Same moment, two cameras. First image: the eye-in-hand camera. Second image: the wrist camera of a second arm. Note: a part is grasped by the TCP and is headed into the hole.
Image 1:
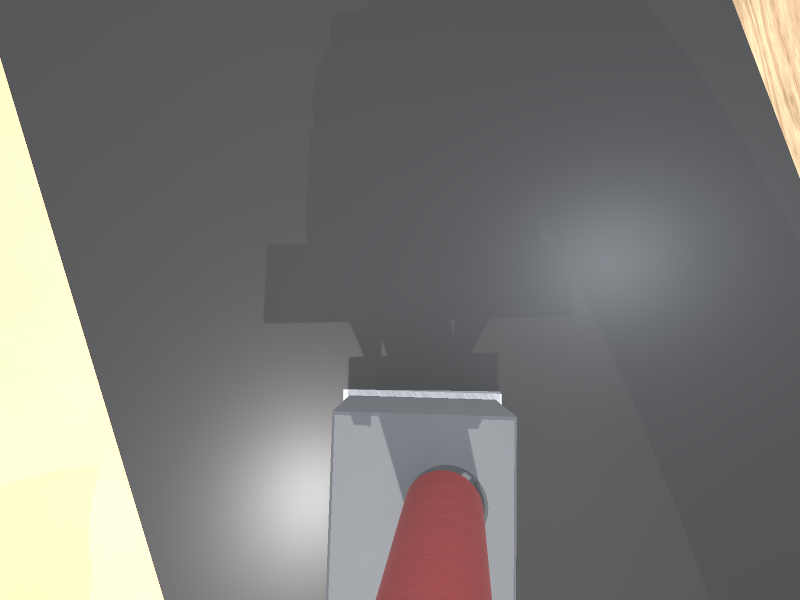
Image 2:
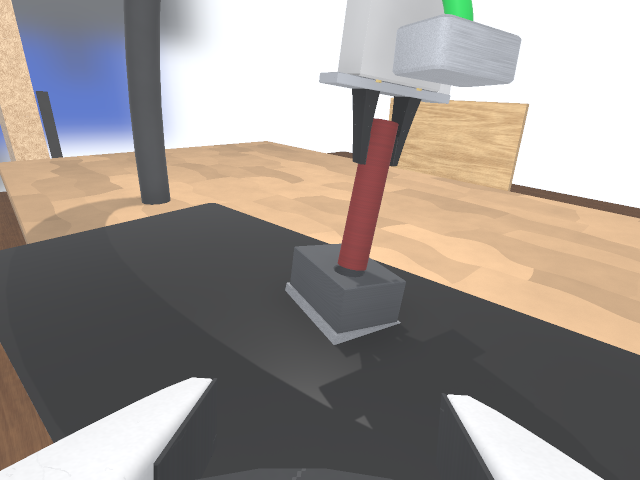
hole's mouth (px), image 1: (446, 507)
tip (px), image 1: (443, 509)
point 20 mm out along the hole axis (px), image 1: (452, 539)
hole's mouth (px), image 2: (349, 270)
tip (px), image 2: (351, 265)
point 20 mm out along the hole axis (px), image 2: (353, 245)
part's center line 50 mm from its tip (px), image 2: (365, 200)
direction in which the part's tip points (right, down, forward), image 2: [-0.19, 0.96, 0.20]
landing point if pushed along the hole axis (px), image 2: (351, 270)
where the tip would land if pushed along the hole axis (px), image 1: (442, 503)
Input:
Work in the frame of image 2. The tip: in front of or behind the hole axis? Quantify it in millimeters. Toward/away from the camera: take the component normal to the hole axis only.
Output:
0 mm
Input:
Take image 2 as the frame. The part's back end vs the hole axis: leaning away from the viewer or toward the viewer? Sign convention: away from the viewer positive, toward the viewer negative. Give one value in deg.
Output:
7
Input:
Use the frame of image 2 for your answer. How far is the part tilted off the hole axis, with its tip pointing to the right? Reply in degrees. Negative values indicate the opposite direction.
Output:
-2
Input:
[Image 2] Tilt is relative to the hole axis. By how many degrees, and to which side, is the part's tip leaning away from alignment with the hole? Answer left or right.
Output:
2 degrees, left
